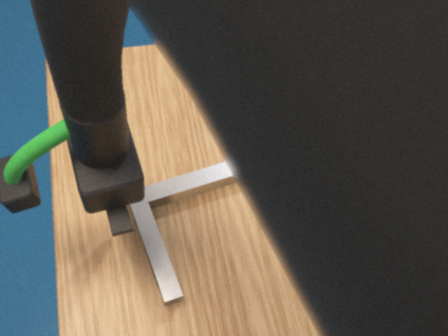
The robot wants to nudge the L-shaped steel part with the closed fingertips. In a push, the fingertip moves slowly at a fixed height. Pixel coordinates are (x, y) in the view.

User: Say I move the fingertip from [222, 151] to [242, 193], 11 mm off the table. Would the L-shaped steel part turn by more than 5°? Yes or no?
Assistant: Yes
